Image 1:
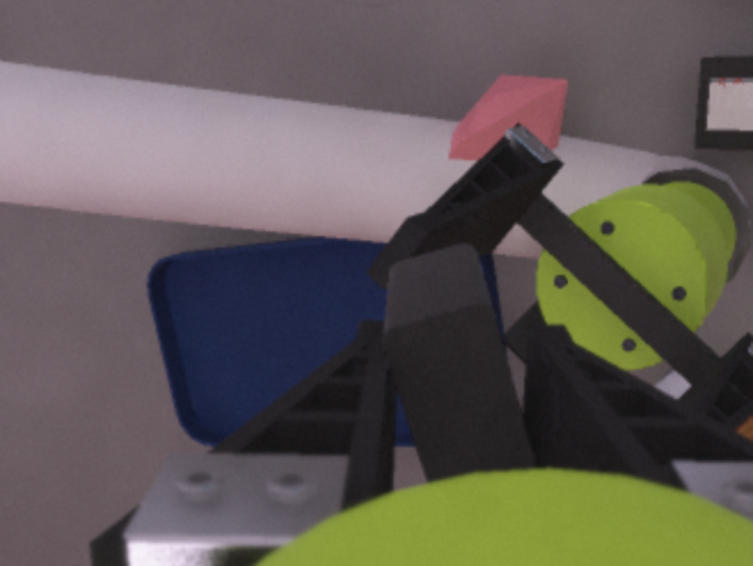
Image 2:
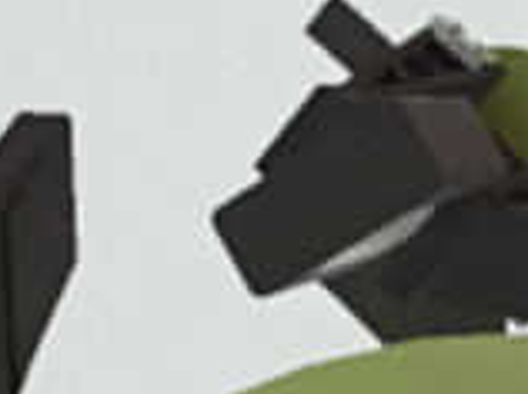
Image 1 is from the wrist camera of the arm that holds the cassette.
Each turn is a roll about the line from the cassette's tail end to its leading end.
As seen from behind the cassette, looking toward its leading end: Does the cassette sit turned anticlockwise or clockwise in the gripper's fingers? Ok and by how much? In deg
Anticlockwise, 18°
